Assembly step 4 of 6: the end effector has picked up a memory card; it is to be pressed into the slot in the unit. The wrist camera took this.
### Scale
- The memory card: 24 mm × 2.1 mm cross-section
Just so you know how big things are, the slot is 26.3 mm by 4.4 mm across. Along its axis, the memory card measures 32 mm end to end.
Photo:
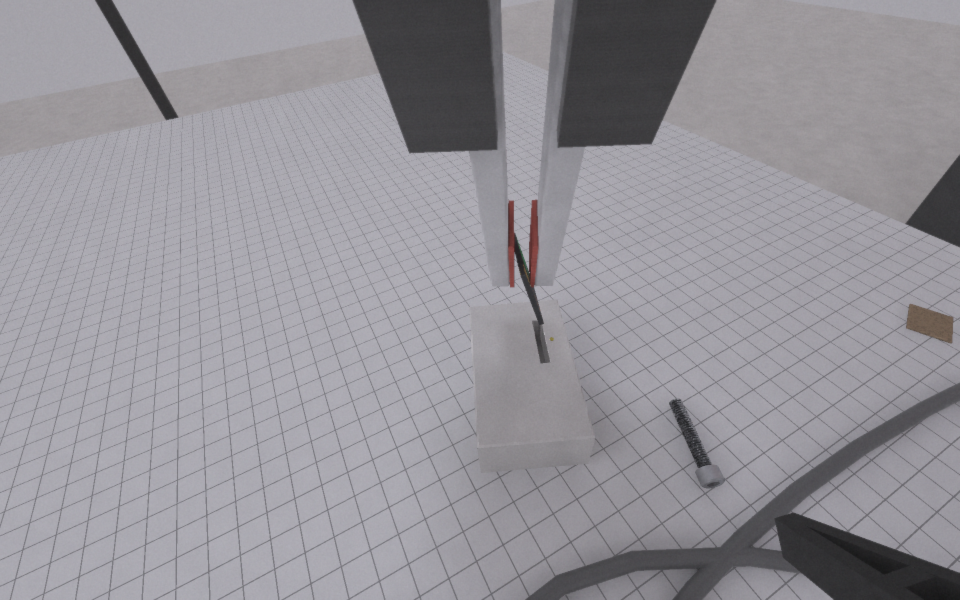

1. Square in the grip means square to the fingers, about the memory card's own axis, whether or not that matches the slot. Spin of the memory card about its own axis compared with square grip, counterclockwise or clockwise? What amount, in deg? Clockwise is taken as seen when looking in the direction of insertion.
Counterclockwise, 10°
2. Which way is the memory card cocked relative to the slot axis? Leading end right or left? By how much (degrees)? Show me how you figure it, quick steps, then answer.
Leading end at (536, 303)
30 mm back along its center line: (519, 256)
If it were straight, that would be at (538, 249)
The difference has a component of 18.9 px left
At about 2.6 px/mm, that's 18.9 / 2.6 = 7.3 mm
Its tail end leans asin(7.3 / 30) = 14° that way, so its leading end points right
Answer: Right, 14°
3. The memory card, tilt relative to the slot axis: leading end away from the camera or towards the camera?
Away
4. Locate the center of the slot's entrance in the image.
(540, 340)
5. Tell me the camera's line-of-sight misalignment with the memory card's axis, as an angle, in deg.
40°
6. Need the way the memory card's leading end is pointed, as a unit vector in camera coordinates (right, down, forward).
[0.32, 0.61, 0.73]
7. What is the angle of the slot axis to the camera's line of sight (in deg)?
40°
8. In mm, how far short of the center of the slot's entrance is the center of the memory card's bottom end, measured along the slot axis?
24.5 mm
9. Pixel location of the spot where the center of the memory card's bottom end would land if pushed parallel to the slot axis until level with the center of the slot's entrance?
(534, 339)
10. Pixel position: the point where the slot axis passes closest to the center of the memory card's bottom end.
(542, 304)
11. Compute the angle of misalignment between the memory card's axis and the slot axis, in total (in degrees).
16°
